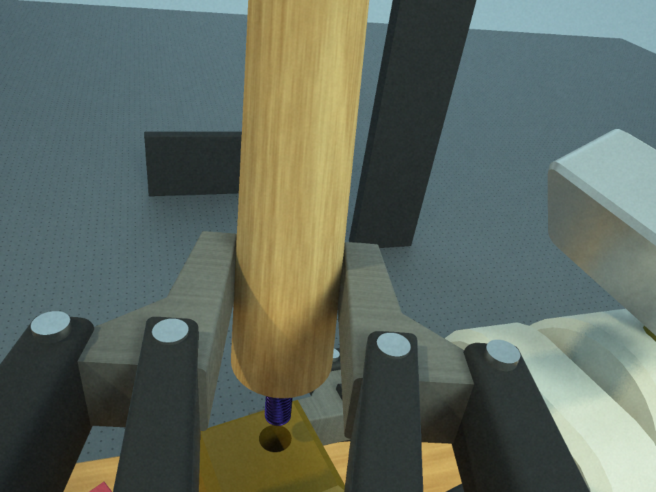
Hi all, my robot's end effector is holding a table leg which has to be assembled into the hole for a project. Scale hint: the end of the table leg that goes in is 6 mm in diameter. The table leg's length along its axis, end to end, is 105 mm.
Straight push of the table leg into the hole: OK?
Yes. It's lined up and straight, so guide it straight in.
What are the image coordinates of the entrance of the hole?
x=275, y=438
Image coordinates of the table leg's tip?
x=277, y=415
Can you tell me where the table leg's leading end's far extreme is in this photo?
x=278, y=405
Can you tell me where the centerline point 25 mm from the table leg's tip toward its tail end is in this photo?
x=284, y=331
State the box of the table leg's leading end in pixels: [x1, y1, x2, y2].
[264, 405, 290, 426]
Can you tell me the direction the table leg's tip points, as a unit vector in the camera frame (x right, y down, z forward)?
[-0.10, 0.83, 0.54]
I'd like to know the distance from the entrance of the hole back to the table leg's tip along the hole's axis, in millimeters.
8
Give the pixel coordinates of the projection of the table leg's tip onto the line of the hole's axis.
x=277, y=415
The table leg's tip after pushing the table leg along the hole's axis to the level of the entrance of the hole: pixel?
x=275, y=438
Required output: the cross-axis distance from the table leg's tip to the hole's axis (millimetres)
0
